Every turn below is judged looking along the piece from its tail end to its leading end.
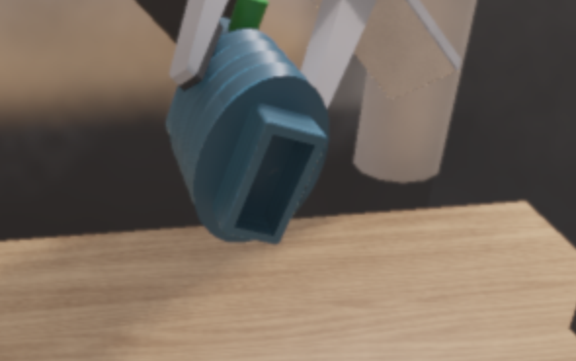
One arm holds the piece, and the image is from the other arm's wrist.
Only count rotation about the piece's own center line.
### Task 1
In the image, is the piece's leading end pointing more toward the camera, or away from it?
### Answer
Toward
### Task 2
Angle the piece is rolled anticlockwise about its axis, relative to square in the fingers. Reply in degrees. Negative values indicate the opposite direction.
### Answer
-29
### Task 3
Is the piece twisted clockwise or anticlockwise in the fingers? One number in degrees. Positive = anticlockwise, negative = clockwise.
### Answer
-29
